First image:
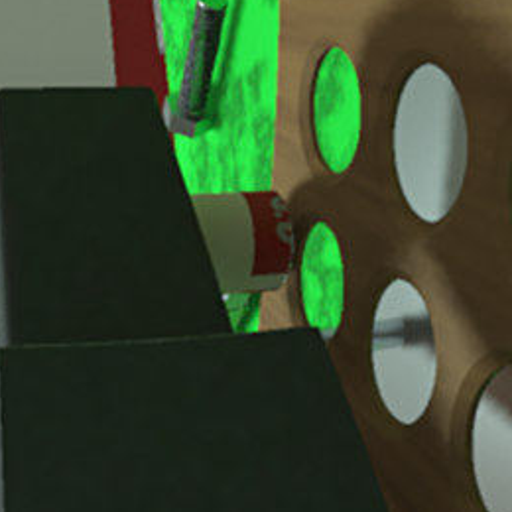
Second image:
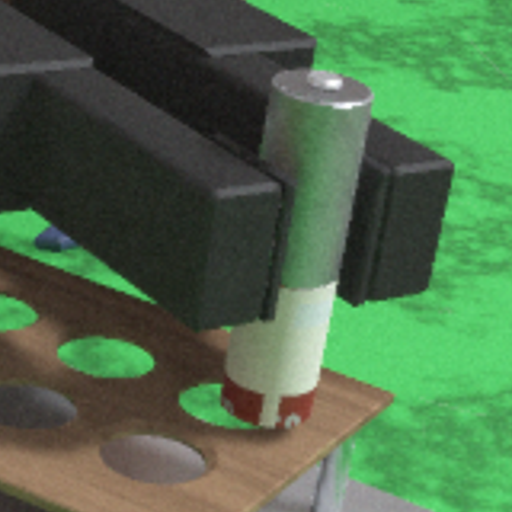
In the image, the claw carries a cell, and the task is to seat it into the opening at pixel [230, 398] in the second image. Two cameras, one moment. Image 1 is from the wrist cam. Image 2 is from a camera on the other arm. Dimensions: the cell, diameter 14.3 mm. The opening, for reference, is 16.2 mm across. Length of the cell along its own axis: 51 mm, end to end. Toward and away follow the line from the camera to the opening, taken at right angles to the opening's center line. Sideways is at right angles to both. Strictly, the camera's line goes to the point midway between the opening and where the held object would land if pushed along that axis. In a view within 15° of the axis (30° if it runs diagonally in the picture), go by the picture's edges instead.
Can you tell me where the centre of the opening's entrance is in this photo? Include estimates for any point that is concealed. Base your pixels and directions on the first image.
[312, 282]
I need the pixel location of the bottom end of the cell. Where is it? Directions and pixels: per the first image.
[275, 240]
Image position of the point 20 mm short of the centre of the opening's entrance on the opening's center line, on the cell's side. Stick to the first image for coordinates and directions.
[168, 293]
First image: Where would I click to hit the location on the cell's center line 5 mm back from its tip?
[241, 242]
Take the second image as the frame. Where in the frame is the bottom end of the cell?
[265, 407]
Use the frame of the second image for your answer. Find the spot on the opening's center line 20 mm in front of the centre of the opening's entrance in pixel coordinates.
[250, 280]
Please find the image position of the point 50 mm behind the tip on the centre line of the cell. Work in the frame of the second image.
[323, 85]
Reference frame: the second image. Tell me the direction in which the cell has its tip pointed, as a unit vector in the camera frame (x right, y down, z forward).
[-0.11, 0.80, 0.59]
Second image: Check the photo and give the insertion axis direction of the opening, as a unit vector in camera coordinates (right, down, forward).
[-0.11, 0.80, 0.59]
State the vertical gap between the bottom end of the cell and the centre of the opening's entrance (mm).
3 mm
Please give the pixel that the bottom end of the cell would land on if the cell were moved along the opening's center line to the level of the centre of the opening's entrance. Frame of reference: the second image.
[262, 423]
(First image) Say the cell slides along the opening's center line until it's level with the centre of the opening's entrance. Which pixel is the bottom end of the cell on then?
[293, 238]
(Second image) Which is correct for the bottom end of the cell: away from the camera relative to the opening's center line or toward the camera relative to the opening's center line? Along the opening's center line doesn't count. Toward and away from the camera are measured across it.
Toward
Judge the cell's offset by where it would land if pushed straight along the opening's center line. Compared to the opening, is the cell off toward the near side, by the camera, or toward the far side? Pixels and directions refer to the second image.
Toward the near side, 7 mm.
